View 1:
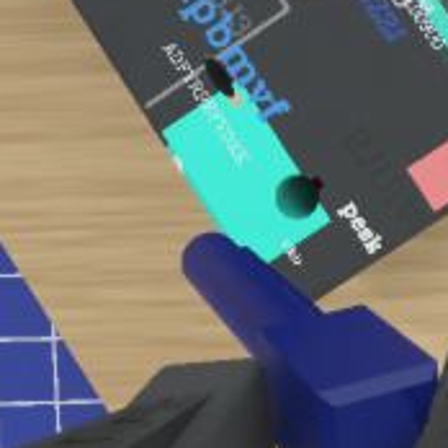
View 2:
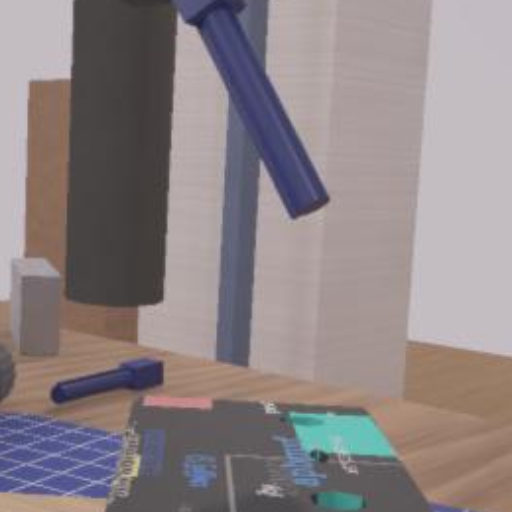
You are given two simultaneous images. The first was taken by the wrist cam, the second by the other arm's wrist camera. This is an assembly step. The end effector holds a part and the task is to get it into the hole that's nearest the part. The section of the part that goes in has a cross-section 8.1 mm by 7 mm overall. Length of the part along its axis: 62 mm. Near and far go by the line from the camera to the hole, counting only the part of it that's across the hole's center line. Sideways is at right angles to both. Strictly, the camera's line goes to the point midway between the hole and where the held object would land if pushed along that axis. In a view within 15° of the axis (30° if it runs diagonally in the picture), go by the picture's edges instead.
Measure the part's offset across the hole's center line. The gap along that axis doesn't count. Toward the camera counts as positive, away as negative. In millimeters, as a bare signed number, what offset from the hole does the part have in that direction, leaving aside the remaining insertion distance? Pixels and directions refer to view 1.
1.1
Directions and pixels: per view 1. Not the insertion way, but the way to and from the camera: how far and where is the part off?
1.1 mm too close to the camera
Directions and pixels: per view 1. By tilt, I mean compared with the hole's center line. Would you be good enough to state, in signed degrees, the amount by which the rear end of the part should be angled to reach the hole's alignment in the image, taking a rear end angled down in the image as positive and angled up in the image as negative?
-16.8°
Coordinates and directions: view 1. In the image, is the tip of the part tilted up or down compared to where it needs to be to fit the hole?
up
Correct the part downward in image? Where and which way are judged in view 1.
No
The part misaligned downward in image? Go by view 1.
Yes
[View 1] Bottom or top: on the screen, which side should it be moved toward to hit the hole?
top
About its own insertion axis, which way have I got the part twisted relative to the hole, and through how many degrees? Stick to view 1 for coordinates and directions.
Clockwise, through 28.4 degrees.
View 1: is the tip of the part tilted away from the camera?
yes
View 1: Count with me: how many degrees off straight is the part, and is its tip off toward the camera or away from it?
30.5 degrees, away from the camera.
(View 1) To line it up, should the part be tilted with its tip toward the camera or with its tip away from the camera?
Tilt it 30.5° with its tip toward the camera.
